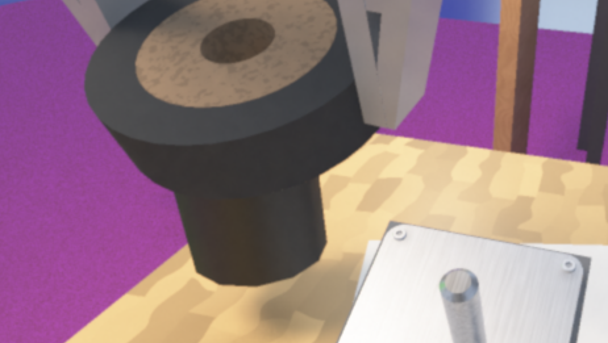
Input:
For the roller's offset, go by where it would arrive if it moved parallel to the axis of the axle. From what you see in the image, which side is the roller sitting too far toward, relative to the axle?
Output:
The left
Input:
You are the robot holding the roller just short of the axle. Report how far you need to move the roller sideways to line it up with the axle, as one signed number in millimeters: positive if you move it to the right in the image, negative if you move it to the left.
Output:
+23.2 mm
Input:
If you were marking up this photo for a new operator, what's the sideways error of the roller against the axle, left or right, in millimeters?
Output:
Left, 23.2 mm
